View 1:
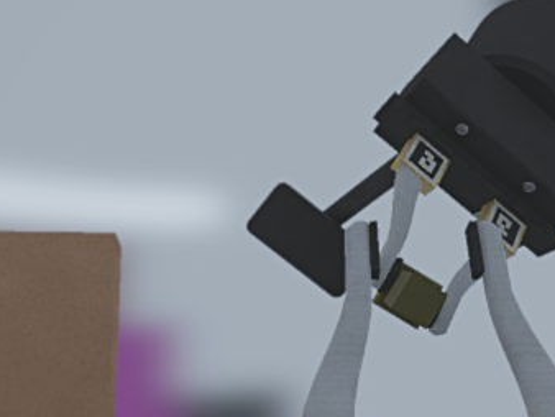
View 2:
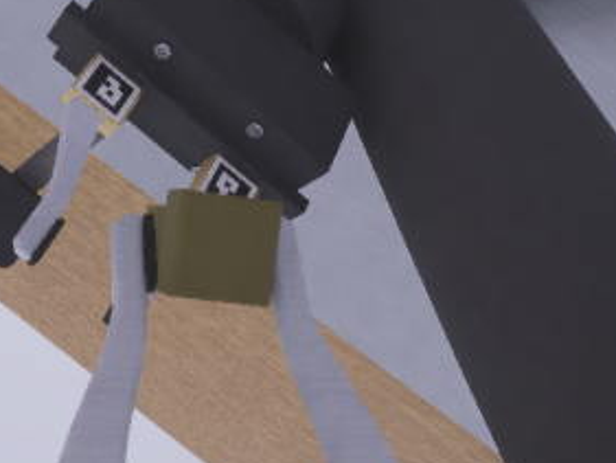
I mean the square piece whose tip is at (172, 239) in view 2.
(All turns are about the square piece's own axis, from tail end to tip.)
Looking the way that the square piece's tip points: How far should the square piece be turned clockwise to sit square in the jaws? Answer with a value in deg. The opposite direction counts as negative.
-7.2

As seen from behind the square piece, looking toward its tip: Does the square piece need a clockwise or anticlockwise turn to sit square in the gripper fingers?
anticlockwise

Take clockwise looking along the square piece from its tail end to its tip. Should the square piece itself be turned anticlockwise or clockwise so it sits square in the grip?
anticlockwise
